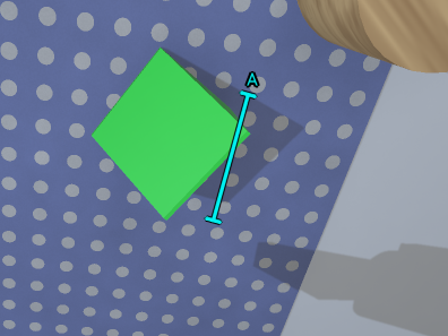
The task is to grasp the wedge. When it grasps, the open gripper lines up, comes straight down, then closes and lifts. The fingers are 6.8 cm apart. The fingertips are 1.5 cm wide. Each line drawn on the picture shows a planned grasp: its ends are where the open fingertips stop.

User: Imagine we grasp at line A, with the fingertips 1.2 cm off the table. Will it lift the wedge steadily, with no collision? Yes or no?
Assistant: No
